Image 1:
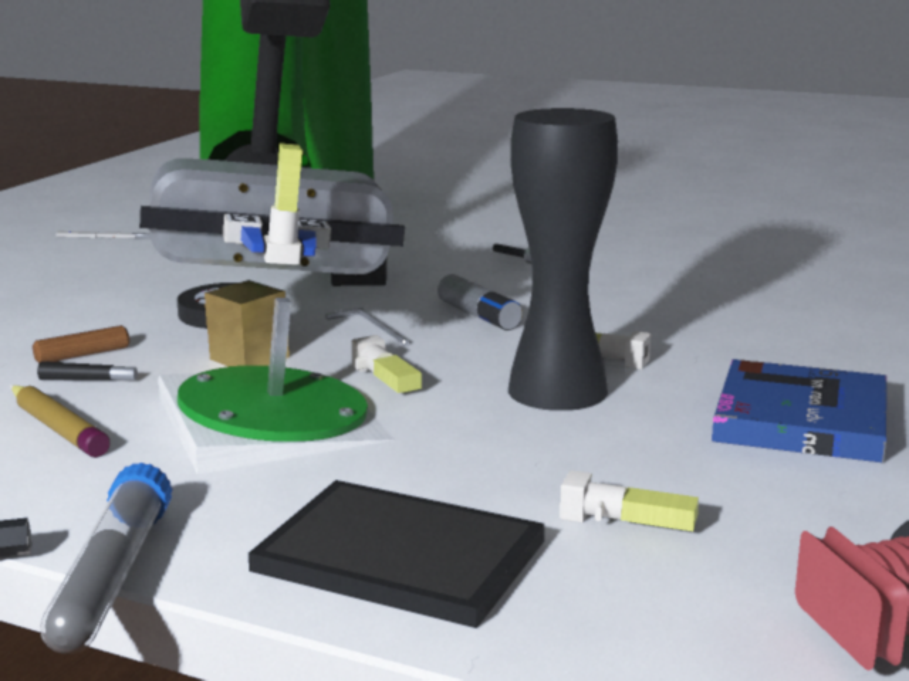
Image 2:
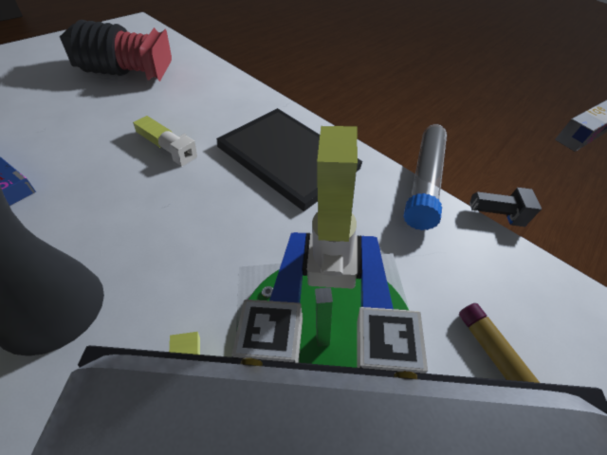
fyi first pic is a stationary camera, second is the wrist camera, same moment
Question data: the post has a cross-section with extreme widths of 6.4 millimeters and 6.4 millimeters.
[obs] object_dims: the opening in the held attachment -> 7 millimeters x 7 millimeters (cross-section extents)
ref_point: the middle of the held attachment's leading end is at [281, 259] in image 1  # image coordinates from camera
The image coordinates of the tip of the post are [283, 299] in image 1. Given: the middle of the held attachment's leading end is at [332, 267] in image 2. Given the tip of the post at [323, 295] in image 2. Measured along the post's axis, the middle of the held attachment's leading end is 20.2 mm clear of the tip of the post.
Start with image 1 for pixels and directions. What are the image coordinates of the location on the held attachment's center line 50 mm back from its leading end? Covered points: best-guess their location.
[290, 155]
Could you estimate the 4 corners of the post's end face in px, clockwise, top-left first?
[275, 297], [287, 298], [291, 301], [278, 301]
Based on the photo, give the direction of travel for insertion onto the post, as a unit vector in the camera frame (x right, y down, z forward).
[-0.12, 0.95, 0.29]
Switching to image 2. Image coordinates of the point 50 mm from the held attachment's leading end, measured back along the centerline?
[337, 156]
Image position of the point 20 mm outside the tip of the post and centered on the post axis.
[324, 268]
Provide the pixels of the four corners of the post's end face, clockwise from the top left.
[314, 288], [330, 287], [332, 301], [316, 303]
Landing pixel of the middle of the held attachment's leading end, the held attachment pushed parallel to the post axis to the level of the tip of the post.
[330, 294]
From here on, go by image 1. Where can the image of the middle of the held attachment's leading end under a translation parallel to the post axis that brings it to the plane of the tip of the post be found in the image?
[277, 299]
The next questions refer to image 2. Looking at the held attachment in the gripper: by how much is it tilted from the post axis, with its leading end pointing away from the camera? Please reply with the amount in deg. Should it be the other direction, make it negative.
0
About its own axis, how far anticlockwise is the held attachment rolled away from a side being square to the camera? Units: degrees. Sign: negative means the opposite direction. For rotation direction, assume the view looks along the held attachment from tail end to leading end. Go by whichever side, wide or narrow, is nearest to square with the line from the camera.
0
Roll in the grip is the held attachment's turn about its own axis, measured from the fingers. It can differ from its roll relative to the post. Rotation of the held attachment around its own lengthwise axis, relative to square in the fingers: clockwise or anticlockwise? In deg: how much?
0°
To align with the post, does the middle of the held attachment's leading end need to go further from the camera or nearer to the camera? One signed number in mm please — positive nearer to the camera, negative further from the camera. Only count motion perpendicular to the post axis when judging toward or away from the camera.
0.5
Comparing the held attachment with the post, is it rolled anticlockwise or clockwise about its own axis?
Clockwise
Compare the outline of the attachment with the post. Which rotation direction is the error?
Clockwise
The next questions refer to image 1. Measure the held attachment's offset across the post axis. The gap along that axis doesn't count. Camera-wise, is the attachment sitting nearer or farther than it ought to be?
nearer
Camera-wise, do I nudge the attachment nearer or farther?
farther
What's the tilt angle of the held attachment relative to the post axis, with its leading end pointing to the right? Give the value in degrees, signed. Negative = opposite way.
0
